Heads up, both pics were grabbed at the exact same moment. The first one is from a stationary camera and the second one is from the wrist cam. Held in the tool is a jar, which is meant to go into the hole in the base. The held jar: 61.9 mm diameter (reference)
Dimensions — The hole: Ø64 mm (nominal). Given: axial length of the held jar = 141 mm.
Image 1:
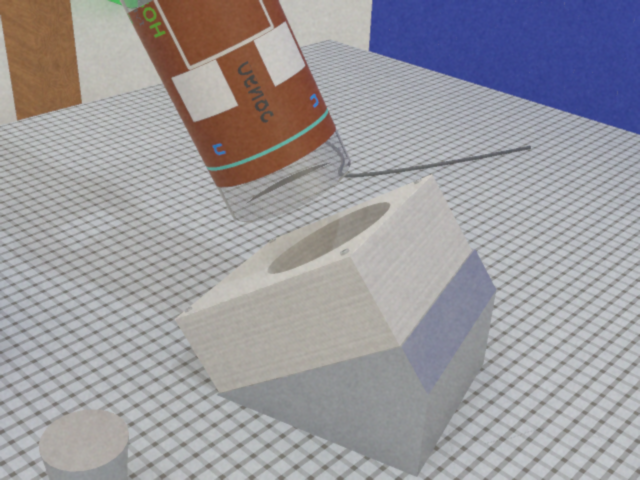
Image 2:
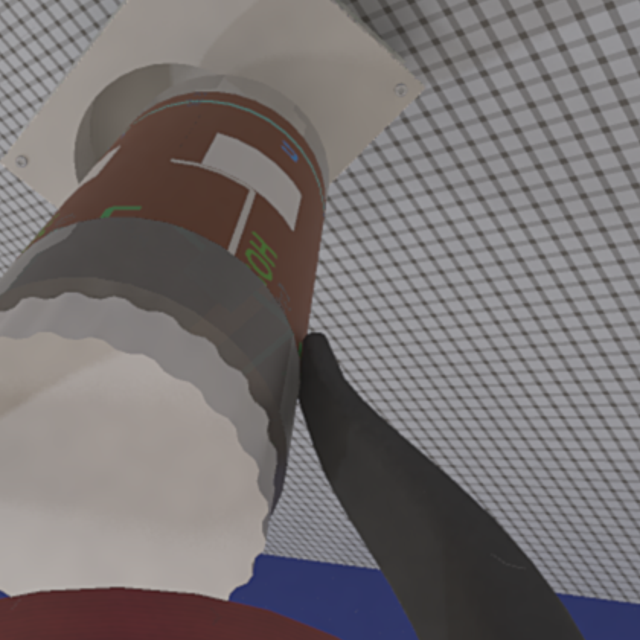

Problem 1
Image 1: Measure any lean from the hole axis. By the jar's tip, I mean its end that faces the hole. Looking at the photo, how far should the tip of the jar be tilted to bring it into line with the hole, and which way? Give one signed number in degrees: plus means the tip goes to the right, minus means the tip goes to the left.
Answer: 3°

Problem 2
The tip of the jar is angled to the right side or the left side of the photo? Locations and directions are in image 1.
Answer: It is angled to the left side.

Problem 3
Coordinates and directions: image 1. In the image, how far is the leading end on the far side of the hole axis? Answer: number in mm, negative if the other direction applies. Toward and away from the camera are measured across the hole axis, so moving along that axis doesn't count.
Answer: 17.1

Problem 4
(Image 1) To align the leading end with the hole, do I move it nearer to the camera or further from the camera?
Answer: Nearer

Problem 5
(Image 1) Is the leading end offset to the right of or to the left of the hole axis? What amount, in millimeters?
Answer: Left, 4.0 mm

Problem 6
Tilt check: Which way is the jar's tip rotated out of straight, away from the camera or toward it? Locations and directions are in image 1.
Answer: The tip is rotated 9° away from the camera.

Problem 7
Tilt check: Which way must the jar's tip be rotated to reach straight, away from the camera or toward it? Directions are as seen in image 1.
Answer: The tip must be rotated 9° toward the camera.
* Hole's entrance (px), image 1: (328,237)
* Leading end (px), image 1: (292,191)
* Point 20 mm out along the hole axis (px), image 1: (307,199)
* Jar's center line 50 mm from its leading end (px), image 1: (246,94)
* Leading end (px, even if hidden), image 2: (223,175)
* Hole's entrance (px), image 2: (170,161)
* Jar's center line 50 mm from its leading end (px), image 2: (191,247)
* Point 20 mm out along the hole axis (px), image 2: (166,180)
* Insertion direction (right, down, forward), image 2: [0.08, -0.40, 0.91]
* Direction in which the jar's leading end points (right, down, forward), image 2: [0.23, -0.44, 0.87]
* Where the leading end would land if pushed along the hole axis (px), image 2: (223,152)
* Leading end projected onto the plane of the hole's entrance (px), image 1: (317,235)

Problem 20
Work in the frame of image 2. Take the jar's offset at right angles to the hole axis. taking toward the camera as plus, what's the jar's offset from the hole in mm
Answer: +4.8 mm

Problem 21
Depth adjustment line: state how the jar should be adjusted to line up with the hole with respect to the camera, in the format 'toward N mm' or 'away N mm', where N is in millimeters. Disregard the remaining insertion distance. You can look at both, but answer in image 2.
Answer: away 4.8 mm

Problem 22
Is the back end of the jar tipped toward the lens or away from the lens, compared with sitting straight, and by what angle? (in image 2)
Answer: Away from the lens, 4°

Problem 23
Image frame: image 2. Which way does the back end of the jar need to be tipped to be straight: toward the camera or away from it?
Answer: The back end needs to be tipped toward the camera.
